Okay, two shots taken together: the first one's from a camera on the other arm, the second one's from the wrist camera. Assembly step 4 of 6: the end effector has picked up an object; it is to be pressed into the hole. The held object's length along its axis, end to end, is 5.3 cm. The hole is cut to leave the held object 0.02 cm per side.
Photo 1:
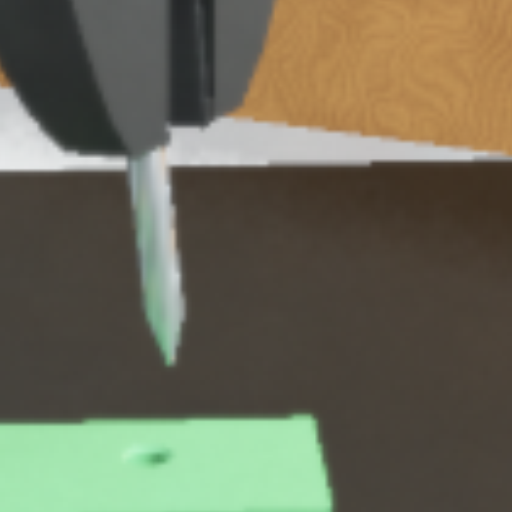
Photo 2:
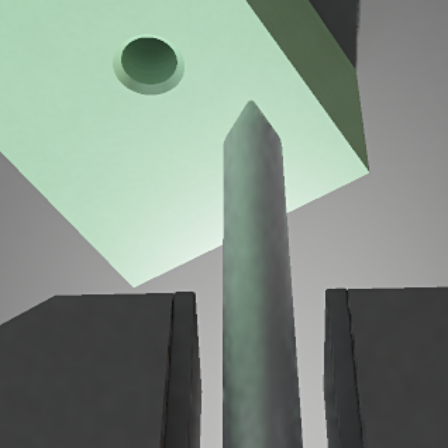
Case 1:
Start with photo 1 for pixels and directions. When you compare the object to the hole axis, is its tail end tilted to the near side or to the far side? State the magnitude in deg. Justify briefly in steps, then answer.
If it were straight, the object would be seen about 69° from end-on
It's seen about 72° from end-on
Its tail end leans 72 - 69 = 3° to the far side, so its leading end points to the near side
So: Far side, 3°
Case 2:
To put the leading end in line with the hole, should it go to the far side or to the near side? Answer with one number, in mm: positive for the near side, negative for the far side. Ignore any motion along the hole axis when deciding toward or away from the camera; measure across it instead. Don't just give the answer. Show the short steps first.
Photo 1: leading end at (170, 365), hole at (147, 455)
Photo 2: leading end at (251, 104), hole at (148, 65)
Let g be the gap along the axis, d the offset away from photo 1's camera, and s the offset to the right in photo 1
s ≈ 3.7 mm
In photo 1 it looks 12.7 mm out along the axis: 0.92 g + 0.39 d = 12.7
In photo 2 it looks 9.9 mm across the axis (right is positive): 0.78 d + 0.63 s = 9.9
Solving: g = 9.7 mm, d = 9.7 mm
So: 9.7
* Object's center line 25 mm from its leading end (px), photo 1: (150, 190)
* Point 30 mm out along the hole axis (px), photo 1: (139, 248)
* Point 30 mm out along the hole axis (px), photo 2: (131, 263)
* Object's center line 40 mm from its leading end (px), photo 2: (260, 388)
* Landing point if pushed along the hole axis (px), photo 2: (250, 49)
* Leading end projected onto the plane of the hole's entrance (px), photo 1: (172, 427)
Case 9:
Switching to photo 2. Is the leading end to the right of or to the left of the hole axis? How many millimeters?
Right, 10.1 mm
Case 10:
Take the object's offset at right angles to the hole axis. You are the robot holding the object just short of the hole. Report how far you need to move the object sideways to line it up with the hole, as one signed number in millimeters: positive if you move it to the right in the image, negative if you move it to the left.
-10.1 mm
